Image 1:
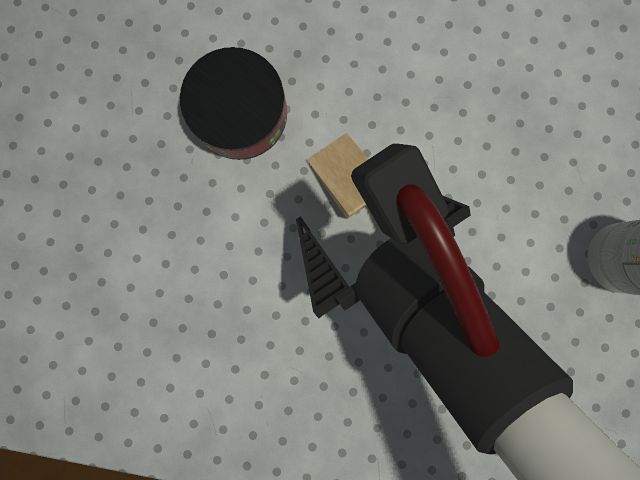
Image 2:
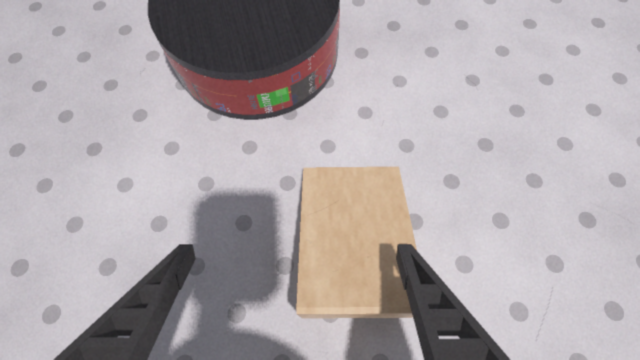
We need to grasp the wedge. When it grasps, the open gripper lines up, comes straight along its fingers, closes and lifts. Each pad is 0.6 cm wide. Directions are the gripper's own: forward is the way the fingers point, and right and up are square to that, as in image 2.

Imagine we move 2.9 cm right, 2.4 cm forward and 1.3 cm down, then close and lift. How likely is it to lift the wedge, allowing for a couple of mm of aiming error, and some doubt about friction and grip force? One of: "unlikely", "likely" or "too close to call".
likely

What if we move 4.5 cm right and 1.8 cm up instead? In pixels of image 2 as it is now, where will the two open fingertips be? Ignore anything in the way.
[333, 202] and [552, 201]
